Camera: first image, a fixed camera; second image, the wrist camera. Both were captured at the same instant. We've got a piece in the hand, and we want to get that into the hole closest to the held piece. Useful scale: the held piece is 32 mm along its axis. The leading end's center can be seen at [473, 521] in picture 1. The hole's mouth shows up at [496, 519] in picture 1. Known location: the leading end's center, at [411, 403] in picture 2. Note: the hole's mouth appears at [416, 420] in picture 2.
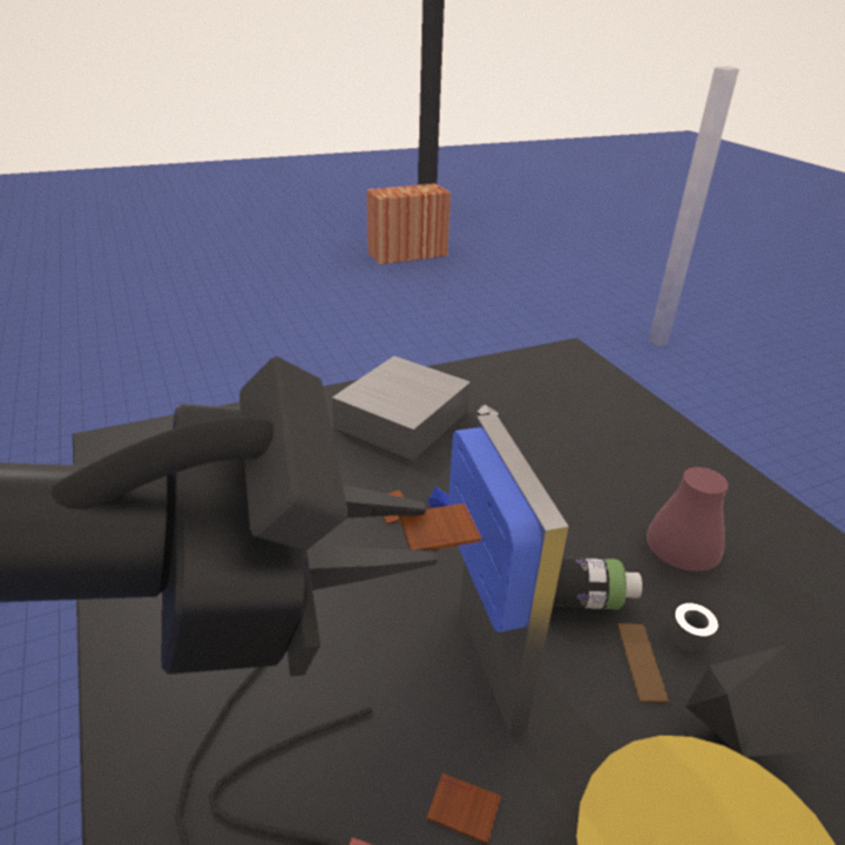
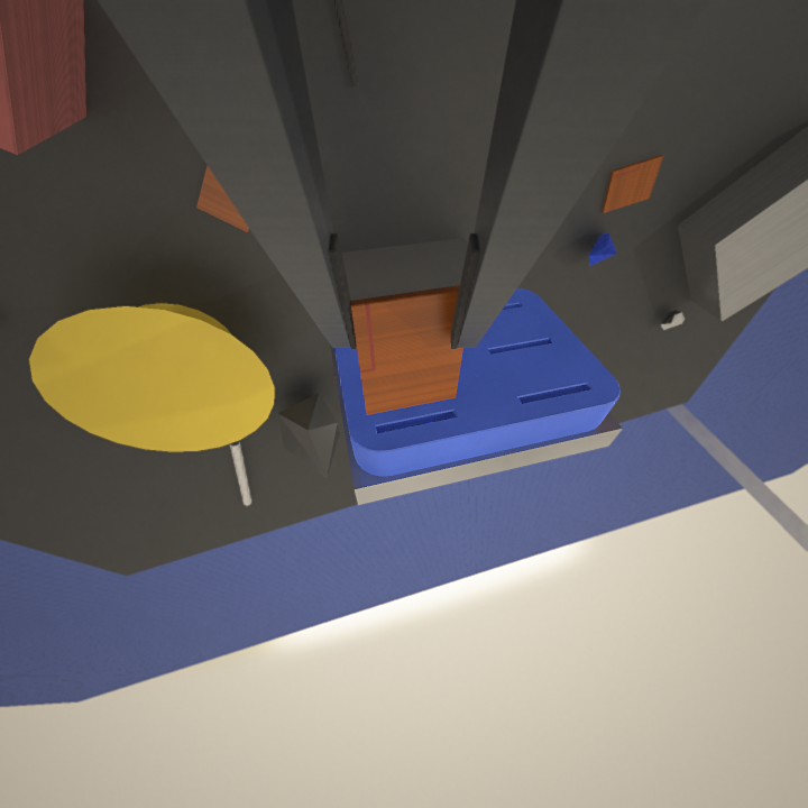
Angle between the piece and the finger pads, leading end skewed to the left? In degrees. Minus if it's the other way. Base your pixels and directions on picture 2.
-1
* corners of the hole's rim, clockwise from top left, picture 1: [487, 500], [505, 535], [505, 539], [487, 504]
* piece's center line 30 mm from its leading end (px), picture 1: [408, 532]
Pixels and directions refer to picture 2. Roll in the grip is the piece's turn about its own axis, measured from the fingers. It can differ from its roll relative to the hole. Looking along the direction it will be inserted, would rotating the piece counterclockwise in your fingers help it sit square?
No
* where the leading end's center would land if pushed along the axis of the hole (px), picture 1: [499, 517]
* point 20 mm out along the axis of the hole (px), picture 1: [455, 526]
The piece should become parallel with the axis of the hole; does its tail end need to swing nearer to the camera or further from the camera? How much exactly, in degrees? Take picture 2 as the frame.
0°
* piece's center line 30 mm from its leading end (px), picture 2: [412, 303]
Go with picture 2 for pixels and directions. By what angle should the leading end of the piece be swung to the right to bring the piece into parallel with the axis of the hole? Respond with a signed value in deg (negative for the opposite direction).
0
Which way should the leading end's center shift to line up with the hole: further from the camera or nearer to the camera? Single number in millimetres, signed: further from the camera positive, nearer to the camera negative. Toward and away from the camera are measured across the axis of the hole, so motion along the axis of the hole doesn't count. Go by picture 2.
4.2
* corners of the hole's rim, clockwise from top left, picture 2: [375, 425], [453, 410], [456, 416], [377, 432]
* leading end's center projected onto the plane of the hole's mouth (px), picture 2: [410, 432]
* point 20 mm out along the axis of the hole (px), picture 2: [417, 372]
